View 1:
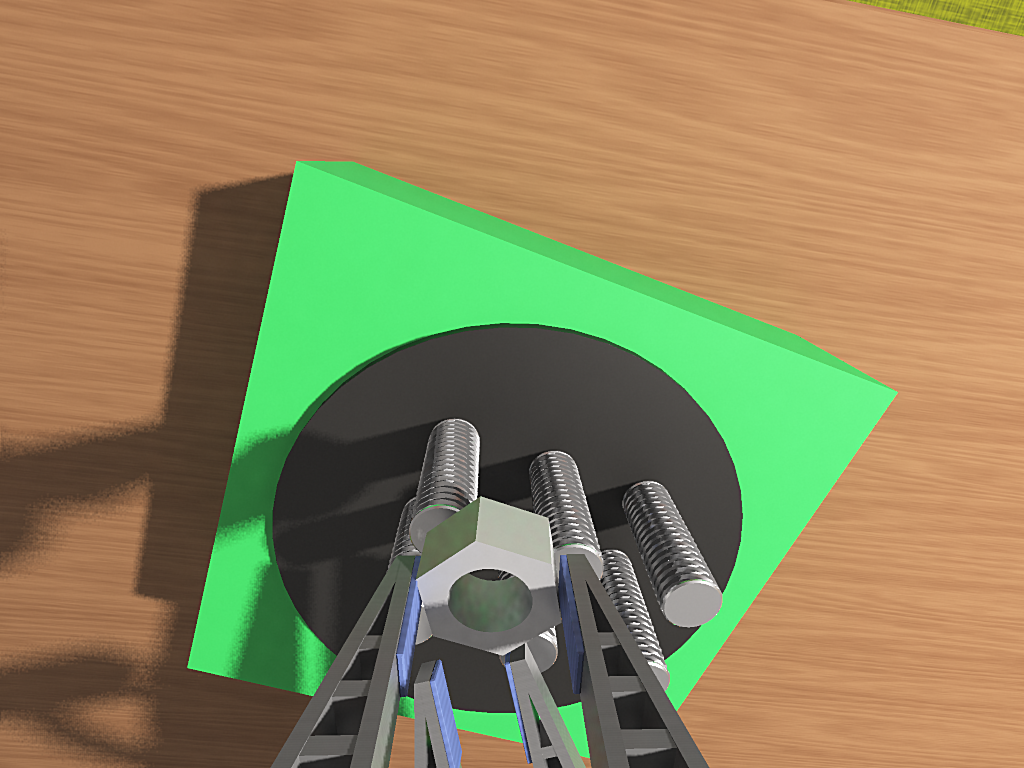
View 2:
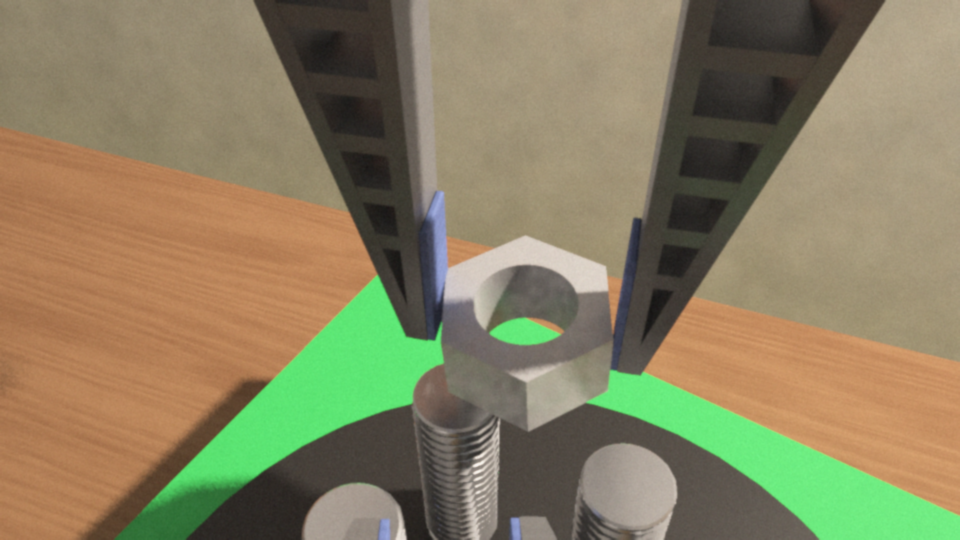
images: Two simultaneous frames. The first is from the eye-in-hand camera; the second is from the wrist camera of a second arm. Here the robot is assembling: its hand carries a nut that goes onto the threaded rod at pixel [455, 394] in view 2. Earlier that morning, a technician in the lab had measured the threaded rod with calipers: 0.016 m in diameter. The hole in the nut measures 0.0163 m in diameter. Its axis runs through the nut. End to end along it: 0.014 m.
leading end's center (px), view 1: [493, 551]
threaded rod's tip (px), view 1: [441, 534]
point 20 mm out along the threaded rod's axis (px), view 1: [433, 598]
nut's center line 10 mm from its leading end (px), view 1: [490, 587]
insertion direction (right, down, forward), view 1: [-0.03, -0.38, 0.93]
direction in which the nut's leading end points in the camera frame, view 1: [0.01, -0.41, 0.91]
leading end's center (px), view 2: [527, 355]
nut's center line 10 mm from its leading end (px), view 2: [526, 317]
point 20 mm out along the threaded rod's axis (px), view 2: [451, 319]
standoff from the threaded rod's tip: 10 mm
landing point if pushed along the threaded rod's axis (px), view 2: [525, 391]
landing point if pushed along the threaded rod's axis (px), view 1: [493, 522]

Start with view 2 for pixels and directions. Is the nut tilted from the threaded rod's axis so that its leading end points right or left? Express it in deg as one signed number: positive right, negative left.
3.0

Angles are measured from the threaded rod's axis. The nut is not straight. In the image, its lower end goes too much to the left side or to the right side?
right

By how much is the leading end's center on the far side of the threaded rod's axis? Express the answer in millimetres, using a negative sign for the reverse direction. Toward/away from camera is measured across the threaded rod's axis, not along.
1

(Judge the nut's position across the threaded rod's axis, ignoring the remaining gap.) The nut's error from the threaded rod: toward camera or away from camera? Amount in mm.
Away from camera, 1 mm.

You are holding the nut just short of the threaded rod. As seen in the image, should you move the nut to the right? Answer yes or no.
No
